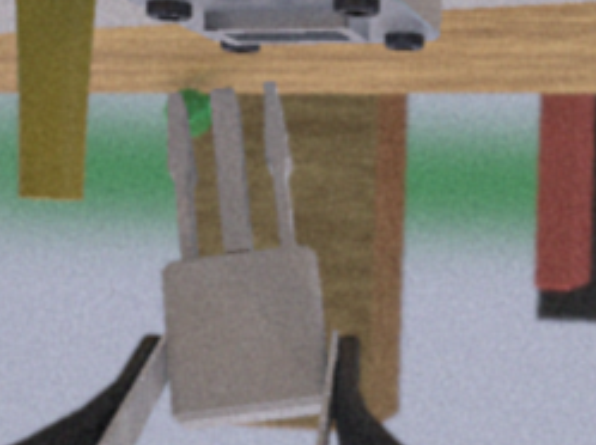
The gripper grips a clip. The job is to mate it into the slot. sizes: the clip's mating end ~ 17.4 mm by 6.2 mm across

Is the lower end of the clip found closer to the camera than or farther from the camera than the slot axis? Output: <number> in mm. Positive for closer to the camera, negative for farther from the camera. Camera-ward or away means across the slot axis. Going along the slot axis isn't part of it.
-3.2

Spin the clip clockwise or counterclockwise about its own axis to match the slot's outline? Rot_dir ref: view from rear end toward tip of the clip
counterclockwise

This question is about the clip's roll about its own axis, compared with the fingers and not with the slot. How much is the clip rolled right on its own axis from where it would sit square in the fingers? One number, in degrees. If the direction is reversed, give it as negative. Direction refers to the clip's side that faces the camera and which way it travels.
-1

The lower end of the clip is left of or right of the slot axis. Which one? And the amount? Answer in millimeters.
8.9 mm left

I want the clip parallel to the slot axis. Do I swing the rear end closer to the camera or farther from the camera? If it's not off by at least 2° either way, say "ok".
farther
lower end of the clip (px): (224, 96)
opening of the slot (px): (287, 36)
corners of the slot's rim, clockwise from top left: (220, 33), (338, 31), (353, 40), (239, 42)
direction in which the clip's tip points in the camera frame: [-0.13, -0.95, 0.29]
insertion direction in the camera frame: [0.03, -1.00, -0.01]
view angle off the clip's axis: 64°
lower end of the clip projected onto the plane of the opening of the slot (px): (226, 37)
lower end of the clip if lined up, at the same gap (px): (285, 96)
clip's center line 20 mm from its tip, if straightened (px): (220, 231)
